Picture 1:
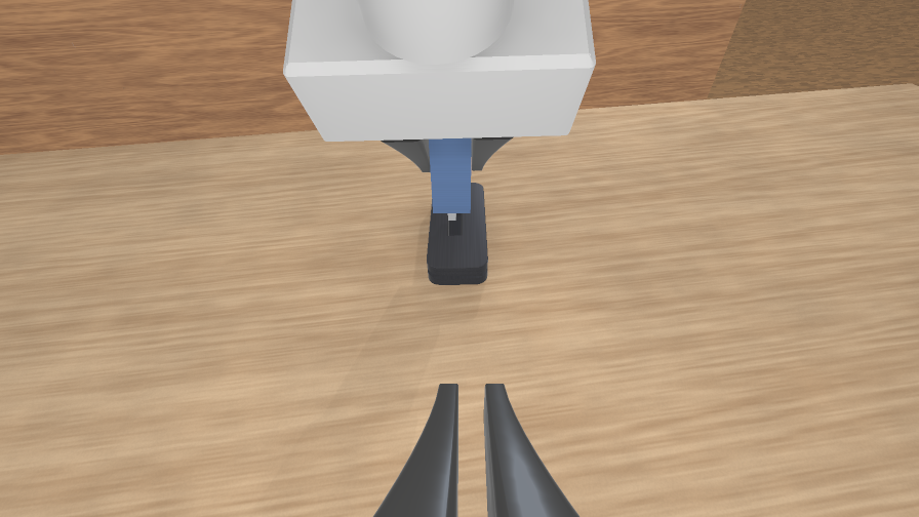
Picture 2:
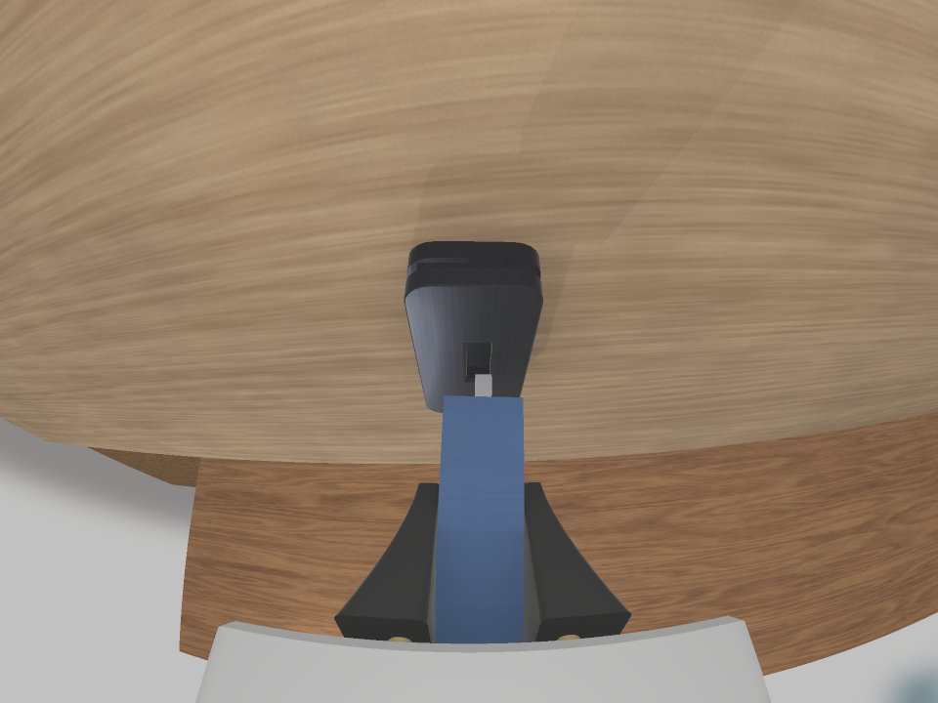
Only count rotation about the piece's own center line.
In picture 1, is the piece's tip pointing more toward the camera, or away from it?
away
